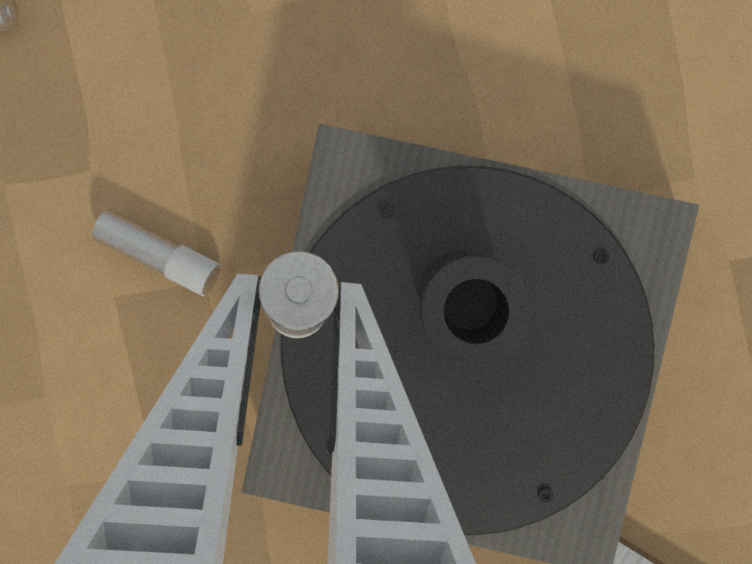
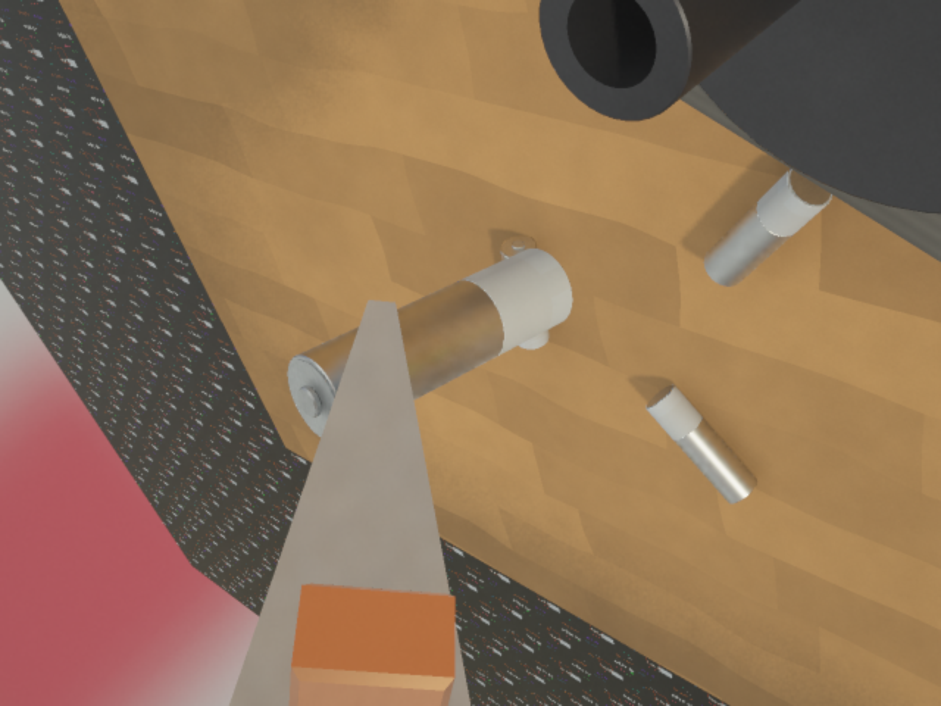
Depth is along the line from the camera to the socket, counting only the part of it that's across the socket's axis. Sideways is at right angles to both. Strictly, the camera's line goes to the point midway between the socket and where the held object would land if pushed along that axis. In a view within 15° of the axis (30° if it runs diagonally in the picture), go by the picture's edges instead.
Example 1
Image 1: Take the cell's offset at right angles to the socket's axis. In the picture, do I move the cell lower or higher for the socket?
Move it lower in the picture.

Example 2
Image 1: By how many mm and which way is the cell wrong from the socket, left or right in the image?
43 mm left

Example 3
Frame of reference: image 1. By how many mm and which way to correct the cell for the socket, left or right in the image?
43 mm right

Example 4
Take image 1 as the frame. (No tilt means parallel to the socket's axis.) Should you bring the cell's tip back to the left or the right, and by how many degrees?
The right, 8°

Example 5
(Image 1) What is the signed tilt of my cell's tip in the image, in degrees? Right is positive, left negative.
-8°

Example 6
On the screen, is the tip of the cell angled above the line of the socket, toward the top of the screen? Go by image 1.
No

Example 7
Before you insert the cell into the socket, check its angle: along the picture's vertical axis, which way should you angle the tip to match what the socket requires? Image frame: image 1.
Up

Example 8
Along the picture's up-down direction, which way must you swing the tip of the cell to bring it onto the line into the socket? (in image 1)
Upward
